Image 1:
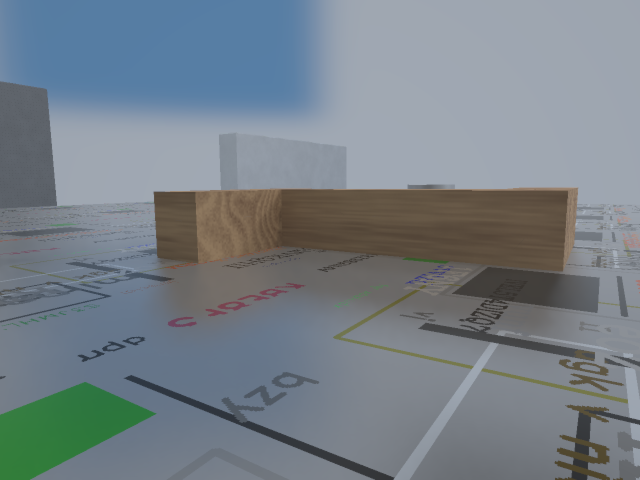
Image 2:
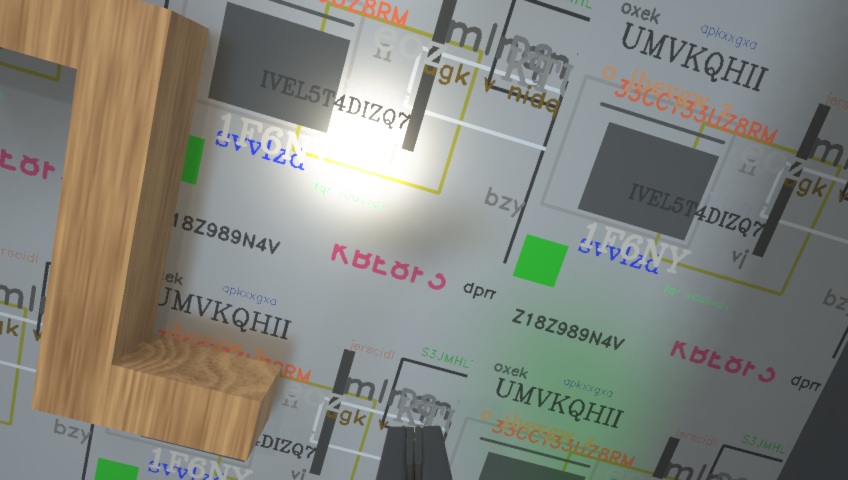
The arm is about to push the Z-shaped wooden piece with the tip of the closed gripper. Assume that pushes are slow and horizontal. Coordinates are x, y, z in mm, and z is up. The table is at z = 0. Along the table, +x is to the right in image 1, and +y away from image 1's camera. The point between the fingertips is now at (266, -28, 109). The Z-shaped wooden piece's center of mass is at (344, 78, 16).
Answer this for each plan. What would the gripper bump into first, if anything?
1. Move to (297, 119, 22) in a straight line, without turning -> The Z-shaped wooden piece
